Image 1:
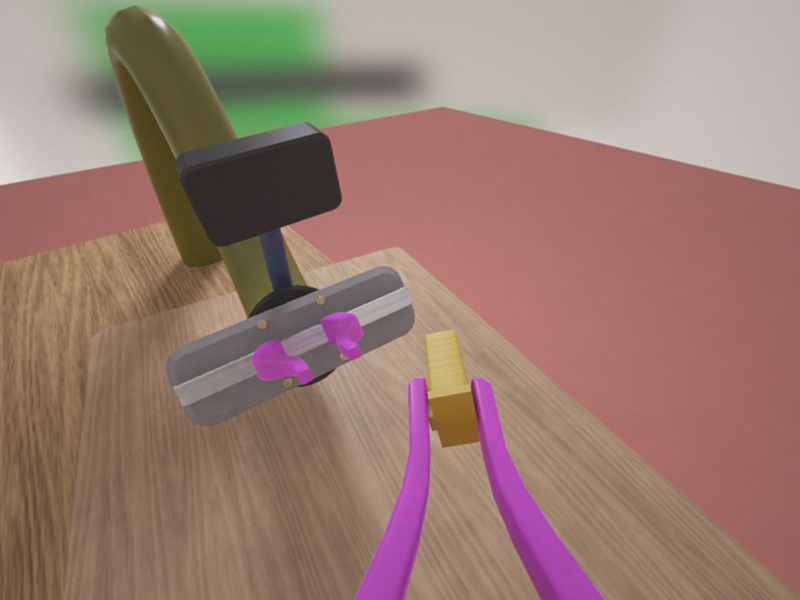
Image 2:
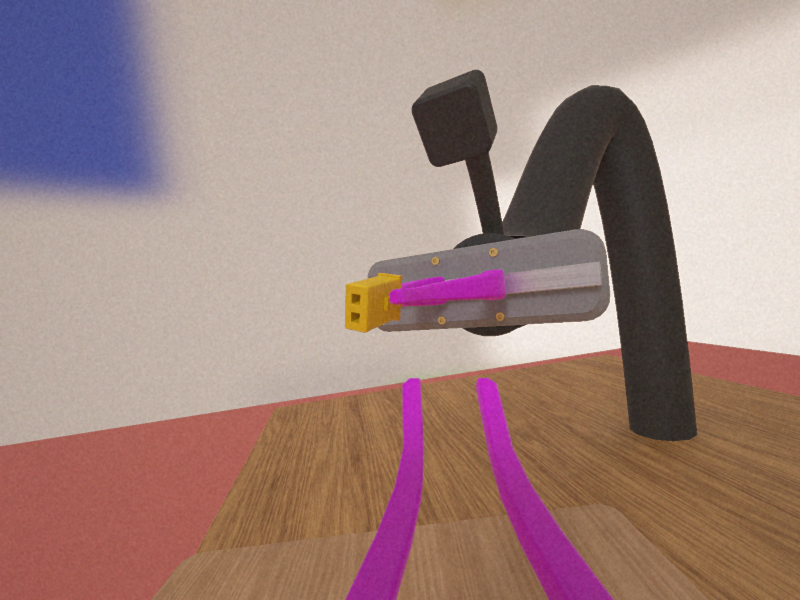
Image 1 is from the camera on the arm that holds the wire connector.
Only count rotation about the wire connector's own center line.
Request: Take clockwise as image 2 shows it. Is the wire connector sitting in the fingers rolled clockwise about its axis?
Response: yes
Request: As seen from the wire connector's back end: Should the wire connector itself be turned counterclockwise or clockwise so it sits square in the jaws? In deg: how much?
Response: clockwise, 13.7 deg
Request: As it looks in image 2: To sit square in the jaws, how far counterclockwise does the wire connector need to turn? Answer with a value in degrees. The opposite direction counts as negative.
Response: 13.7
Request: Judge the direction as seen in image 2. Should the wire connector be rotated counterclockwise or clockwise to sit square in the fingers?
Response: counterclockwise
